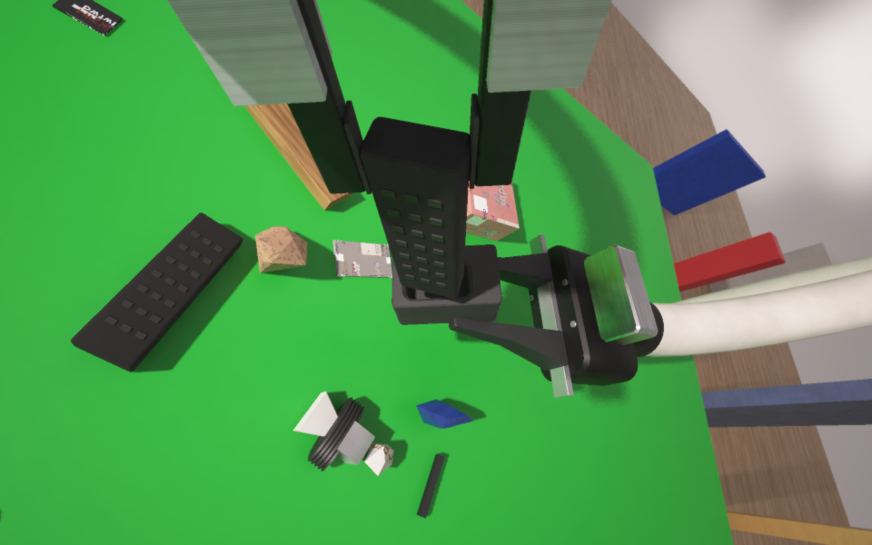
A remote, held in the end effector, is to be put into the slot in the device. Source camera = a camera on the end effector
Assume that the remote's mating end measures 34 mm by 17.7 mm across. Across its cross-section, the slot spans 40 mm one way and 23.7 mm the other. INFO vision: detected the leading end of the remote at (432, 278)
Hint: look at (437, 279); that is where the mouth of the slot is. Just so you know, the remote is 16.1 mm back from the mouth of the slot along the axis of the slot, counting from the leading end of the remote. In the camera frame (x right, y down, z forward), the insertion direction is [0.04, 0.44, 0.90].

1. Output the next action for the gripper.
Turn the remote 18° counterclockwise, as seen from its rear end. Move the remote 3.0 mm right and 6.7 mm away from the camera. Then guide it straight in.

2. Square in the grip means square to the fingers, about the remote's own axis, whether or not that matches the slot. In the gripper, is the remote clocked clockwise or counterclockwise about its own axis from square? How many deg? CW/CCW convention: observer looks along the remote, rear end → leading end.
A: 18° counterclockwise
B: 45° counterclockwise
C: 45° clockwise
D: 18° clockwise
D

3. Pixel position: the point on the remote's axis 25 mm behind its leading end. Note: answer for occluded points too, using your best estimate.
(429, 259)

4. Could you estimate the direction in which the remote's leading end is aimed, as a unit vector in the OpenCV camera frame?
[0.04, 0.44, 0.90]

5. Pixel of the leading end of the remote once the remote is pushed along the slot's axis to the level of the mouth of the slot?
(433, 289)

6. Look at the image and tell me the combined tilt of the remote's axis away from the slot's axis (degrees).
0°
